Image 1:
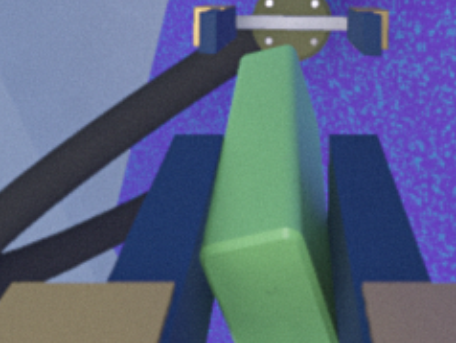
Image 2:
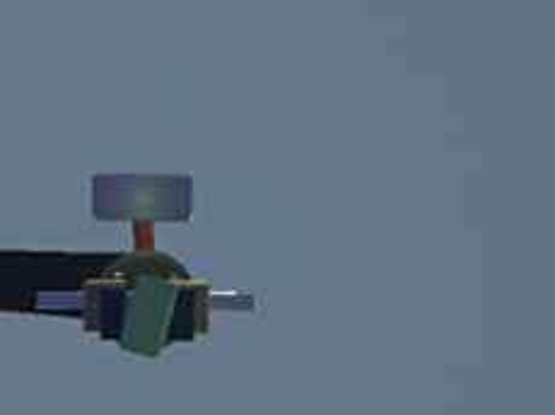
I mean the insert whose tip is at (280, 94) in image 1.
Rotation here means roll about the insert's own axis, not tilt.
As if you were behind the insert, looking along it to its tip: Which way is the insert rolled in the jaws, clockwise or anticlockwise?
Anticlockwise

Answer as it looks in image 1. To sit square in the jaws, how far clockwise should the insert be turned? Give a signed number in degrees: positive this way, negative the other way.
15.5

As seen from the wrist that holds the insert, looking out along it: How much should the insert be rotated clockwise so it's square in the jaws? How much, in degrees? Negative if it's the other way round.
15.5
